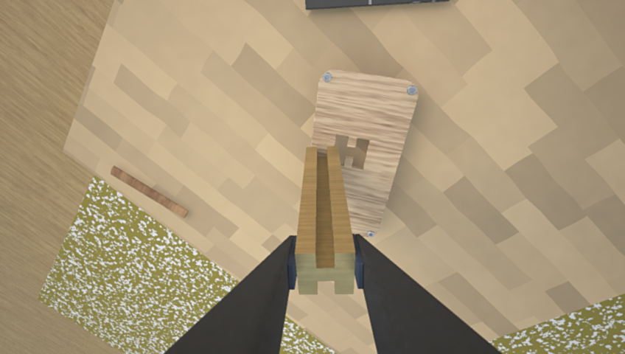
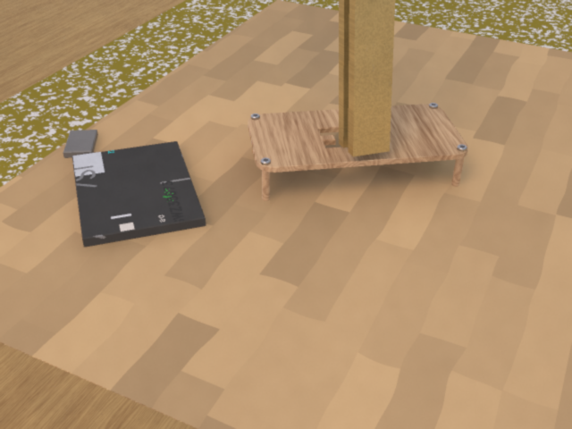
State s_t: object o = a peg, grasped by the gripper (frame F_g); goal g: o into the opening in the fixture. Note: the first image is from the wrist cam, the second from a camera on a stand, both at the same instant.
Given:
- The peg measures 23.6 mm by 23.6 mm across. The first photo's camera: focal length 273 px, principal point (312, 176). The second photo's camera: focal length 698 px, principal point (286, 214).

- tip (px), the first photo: (322, 160)
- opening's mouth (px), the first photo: (350, 152)
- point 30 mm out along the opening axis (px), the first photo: (346, 169)
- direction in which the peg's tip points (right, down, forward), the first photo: [0.02, -0.47, 0.88]
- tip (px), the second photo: (363, 147)
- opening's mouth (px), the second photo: (341, 136)
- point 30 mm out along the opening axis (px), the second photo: (344, 93)
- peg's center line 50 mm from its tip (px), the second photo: (365, 66)
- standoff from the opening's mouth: 2.9 mm
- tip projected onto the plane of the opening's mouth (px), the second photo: (363, 151)
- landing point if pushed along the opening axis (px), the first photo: (322, 159)
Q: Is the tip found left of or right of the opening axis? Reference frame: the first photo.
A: left
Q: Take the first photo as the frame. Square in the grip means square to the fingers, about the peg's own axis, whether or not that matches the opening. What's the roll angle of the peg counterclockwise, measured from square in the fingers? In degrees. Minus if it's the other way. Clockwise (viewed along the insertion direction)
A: 0
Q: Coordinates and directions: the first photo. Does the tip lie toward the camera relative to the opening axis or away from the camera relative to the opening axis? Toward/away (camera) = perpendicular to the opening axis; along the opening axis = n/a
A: away
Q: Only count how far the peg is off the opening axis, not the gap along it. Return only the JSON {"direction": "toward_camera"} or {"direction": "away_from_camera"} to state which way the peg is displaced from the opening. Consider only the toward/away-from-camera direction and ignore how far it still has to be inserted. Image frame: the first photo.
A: {"direction": "away_from_camera"}
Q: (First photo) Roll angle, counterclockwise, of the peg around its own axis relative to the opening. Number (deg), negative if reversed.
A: 9
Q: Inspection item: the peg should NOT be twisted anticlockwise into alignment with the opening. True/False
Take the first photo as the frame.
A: True
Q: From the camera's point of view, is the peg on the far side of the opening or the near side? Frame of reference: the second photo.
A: The near side
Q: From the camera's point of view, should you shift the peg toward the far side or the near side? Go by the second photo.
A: The far side
